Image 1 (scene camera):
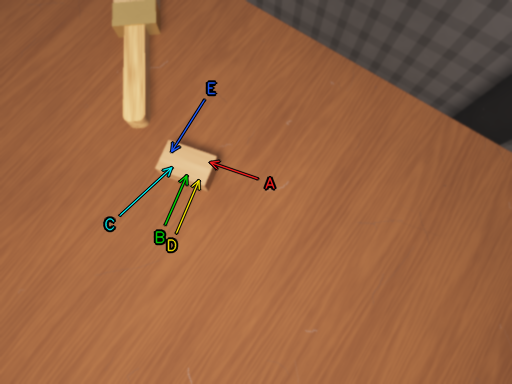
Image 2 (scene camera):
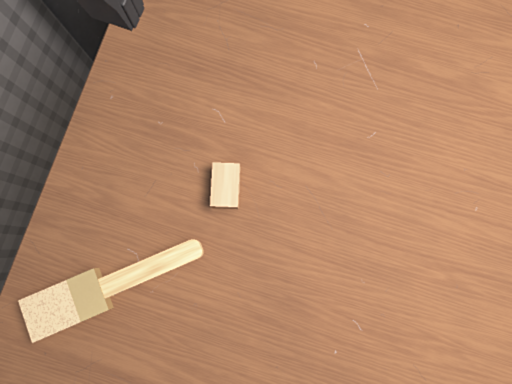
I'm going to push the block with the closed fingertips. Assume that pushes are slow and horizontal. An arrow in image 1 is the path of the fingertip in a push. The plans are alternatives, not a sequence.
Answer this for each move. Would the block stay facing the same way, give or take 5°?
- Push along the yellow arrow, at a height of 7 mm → No
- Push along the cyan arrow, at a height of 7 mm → No
